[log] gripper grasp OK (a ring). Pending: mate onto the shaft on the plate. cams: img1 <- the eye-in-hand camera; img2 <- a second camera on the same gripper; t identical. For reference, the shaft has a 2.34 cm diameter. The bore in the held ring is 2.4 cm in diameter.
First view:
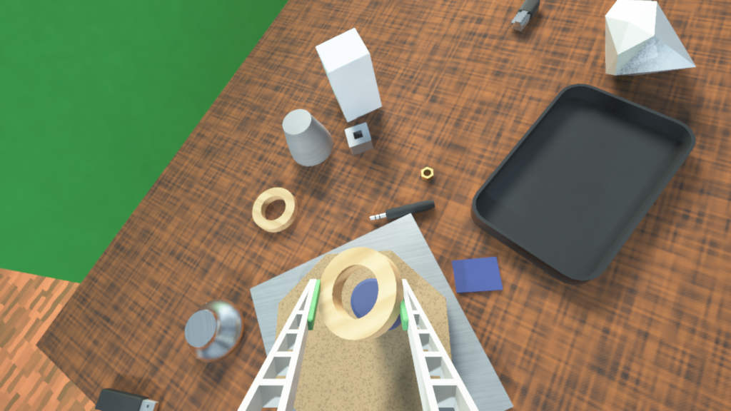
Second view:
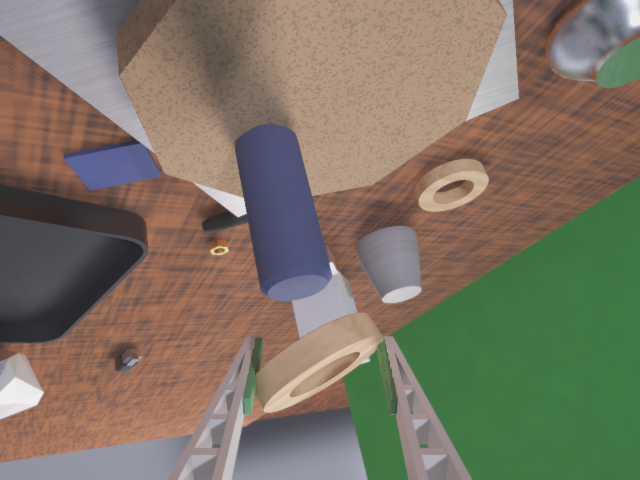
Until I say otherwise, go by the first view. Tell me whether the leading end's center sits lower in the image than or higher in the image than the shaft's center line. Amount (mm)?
0.2 mm lower
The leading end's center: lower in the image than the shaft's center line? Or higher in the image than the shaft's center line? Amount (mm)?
0.2 mm lower
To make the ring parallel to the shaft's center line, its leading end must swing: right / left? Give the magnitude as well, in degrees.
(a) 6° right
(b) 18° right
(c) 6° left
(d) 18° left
d
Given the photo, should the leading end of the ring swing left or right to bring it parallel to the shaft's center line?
left
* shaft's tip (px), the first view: (371, 299)
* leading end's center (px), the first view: (363, 293)
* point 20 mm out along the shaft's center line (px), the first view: (363, 293)
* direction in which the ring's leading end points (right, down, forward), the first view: [0.51, 0.33, 0.80]
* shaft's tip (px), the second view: (297, 288)
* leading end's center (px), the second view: (311, 351)
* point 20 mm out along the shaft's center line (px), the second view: (311, 349)
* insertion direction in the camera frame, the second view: [-0.22, -0.87, 0.45]
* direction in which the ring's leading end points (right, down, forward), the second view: [-0.51, -0.77, 0.39]
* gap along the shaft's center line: 20.6 mm
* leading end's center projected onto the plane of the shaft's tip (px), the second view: (297, 288)
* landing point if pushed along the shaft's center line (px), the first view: (371, 300)
